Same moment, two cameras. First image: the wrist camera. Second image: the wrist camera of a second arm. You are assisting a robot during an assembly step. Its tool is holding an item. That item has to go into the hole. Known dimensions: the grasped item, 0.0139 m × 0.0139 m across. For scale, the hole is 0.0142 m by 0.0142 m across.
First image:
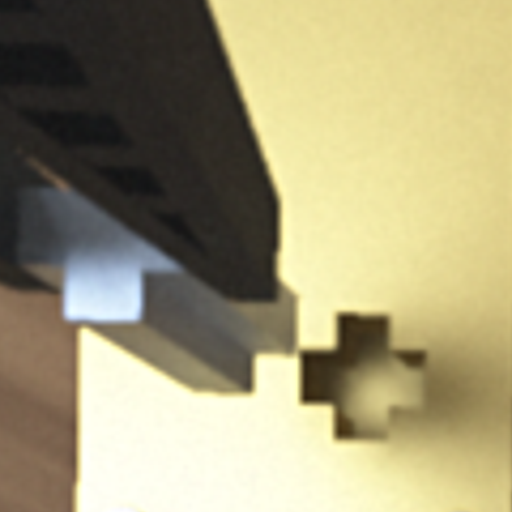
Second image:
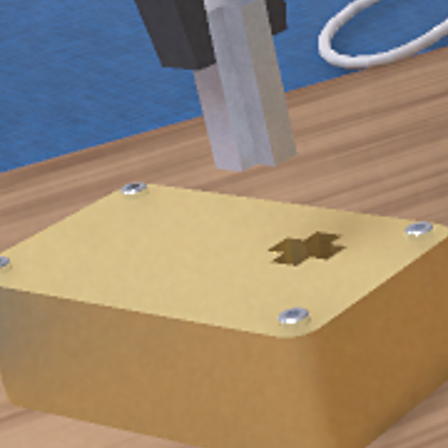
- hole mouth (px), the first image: (361, 377)
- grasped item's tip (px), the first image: (227, 323)
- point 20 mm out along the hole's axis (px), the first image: (308, 329)
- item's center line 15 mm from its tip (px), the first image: (167, 277)
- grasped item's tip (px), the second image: (255, 155)
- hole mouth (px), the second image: (307, 248)
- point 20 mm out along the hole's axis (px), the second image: (284, 145)
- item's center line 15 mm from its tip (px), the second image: (236, 72)
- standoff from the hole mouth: 20.9 mm
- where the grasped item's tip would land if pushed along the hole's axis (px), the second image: (280, 265)
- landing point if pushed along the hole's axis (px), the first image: (293, 374)
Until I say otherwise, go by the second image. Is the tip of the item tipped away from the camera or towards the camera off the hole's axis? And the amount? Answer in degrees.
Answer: 0 degrees
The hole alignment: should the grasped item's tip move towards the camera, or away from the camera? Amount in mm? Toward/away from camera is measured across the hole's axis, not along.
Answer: 5.5 mm away
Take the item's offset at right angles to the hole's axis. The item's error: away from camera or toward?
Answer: Toward the camera.
